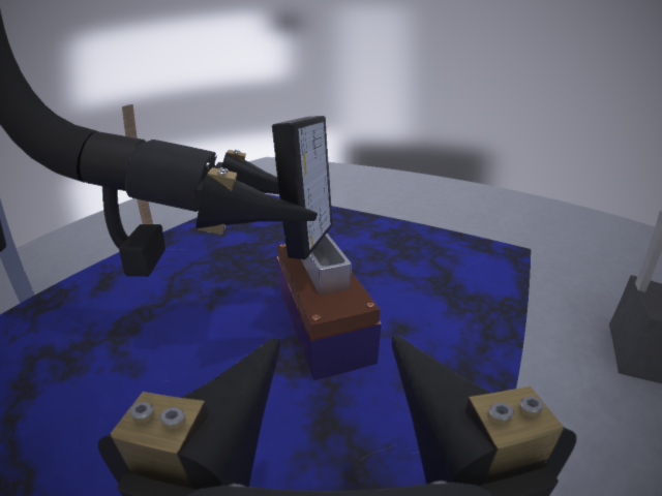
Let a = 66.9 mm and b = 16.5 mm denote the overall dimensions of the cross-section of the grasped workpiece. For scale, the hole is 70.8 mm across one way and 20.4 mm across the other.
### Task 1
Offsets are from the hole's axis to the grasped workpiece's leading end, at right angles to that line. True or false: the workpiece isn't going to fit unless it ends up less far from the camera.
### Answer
False
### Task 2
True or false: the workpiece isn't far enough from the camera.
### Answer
True
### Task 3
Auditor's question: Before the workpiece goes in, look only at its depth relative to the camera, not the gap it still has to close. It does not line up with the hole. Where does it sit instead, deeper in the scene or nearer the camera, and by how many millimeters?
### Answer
Nearer the camera, 3.9 mm
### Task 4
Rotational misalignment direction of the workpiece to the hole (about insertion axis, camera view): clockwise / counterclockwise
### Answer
clockwise
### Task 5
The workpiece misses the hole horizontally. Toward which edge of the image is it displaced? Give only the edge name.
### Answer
left
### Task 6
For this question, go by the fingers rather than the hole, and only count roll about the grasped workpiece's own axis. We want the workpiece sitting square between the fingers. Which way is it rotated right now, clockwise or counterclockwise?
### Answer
Right now it's rotated clockwise, by 28°.
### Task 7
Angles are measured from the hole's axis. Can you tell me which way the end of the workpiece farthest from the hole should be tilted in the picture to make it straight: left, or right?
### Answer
Right
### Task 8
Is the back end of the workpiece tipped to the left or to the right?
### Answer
left
